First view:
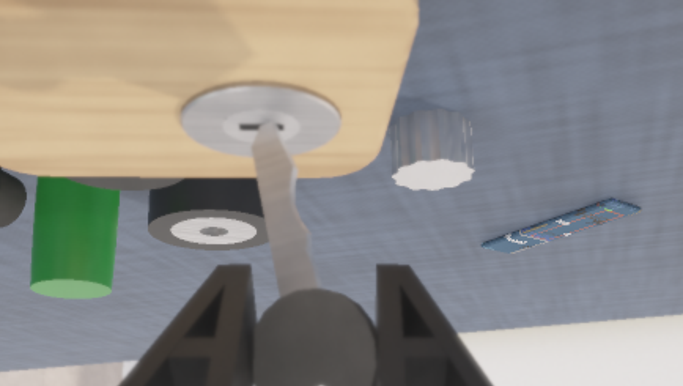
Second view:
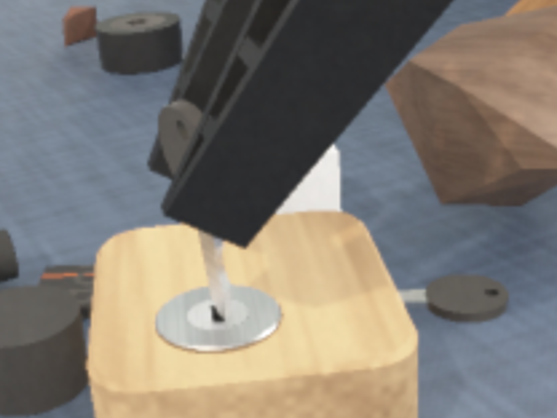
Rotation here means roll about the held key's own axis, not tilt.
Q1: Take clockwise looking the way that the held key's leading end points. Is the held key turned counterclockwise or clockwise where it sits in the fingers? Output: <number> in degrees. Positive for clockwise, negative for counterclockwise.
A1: -21.1
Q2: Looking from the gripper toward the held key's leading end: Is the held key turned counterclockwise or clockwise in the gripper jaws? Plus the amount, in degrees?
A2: Counterclockwise, 21.1°
